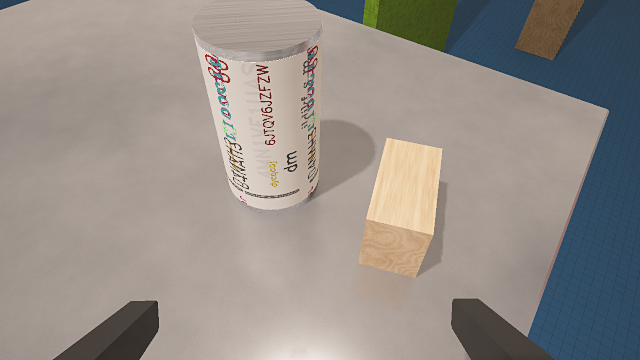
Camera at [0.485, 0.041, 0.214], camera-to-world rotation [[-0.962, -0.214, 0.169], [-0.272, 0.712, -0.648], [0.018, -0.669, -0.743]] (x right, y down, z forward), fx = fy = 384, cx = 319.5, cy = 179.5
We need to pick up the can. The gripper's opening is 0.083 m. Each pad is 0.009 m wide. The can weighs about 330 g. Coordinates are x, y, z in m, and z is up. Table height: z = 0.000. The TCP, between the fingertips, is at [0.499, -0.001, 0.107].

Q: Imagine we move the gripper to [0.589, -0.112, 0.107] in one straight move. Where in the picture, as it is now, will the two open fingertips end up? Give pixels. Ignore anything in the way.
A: [119, 60] and [283, 61]

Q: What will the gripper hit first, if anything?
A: The can

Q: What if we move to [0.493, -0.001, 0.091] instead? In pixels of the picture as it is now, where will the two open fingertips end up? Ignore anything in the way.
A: [189, 340] and [454, 338]

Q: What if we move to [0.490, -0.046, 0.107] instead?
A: [250, 201] and [483, 201]

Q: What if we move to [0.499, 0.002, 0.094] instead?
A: [166, 341] and [439, 339]

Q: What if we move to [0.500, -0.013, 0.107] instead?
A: [176, 278] and [450, 276]

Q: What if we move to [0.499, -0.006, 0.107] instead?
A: [166, 300] and [452, 298]

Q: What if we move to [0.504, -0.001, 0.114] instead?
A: [132, 299] and [436, 296]

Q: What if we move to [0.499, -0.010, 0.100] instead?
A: [180, 299] and [446, 297]

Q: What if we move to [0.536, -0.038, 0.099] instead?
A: [129, 204] and [349, 204]
